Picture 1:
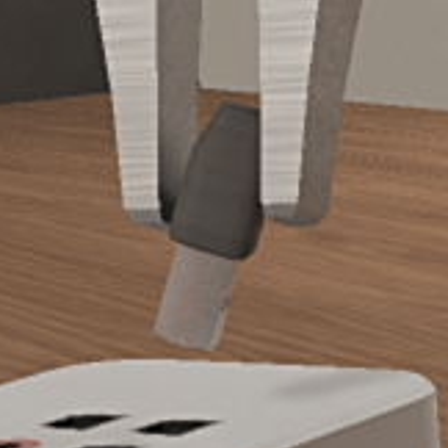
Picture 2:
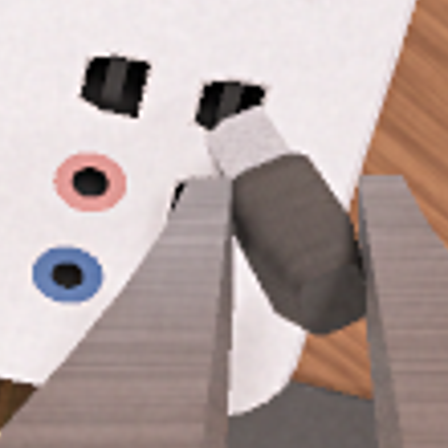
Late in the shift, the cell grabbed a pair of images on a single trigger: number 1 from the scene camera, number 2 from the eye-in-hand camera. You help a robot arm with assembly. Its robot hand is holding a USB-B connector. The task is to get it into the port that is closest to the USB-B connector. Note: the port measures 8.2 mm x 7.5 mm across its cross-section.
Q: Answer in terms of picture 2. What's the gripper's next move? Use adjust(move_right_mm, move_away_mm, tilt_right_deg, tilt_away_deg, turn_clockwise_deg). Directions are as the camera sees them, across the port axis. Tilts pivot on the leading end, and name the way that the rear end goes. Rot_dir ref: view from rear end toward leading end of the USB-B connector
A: adjust(-1.3, 2.6, -19, 6, 27)
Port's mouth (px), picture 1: [173, 427]
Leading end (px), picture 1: [185, 339]
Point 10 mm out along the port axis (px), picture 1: [166, 346]
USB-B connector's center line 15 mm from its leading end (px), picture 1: [217, 222]
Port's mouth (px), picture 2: [228, 108]
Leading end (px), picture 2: [238, 144]
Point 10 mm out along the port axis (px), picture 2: [226, 160]
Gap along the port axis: 10.4 mm
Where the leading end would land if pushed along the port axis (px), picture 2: [239, 91]
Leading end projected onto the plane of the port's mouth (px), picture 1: [191, 423]
